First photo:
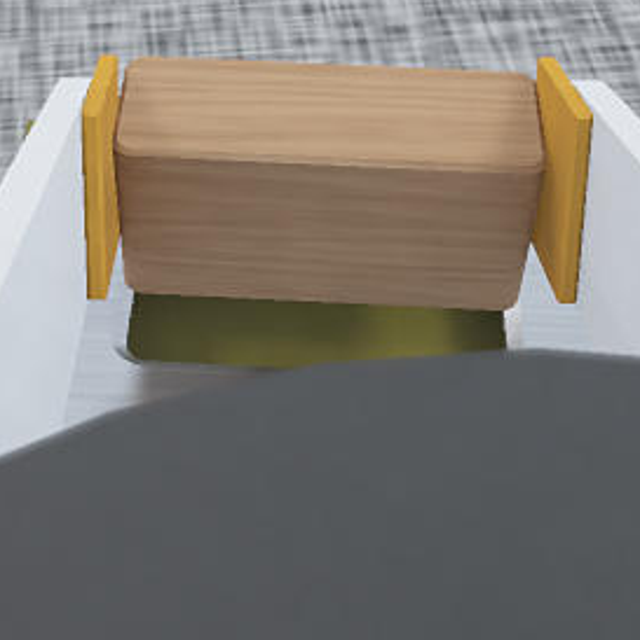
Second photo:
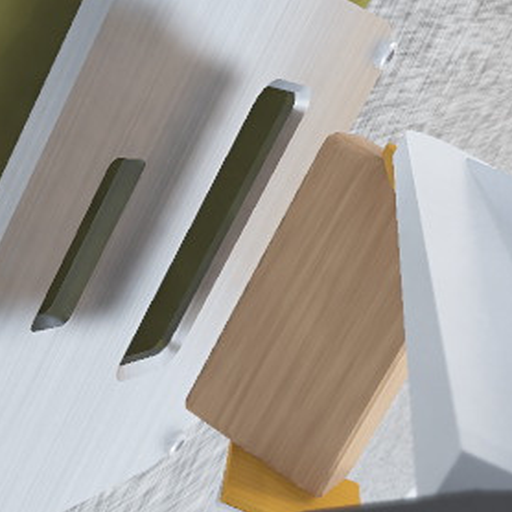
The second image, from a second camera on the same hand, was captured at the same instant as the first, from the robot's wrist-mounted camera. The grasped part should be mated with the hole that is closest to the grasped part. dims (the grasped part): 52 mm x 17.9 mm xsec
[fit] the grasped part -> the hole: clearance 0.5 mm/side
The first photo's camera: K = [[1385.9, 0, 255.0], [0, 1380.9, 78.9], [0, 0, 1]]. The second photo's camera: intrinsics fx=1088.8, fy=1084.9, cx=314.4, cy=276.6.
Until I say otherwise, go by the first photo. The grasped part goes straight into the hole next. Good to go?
Yes. It's lined up and straight, so push it straight in.
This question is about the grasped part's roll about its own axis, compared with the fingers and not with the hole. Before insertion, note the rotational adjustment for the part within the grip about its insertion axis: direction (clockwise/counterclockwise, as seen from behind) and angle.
Counterclockwise, 3°
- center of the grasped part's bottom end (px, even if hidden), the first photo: (321, 252)
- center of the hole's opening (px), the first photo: (317, 306)
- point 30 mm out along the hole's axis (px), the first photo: (326, 159)
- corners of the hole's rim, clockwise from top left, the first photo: (138, 246), (501, 264), (512, 372), (122, 352)
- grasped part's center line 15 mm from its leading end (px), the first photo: (325, 176)
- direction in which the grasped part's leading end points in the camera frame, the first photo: [-0.01, 0.74, 0.68]
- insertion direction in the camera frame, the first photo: [-0.01, 0.74, 0.68]
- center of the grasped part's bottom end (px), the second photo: (271, 270)
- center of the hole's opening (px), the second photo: (215, 234)
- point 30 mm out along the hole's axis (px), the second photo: (363, 329)
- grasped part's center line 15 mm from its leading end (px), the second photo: (346, 318)
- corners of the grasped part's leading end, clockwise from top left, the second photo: (328, 133), (360, 137), (223, 388), (181, 406)
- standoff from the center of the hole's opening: 11.8 mm
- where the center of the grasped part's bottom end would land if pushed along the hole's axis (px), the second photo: (215, 234)
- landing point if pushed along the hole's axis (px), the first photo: (317, 306)
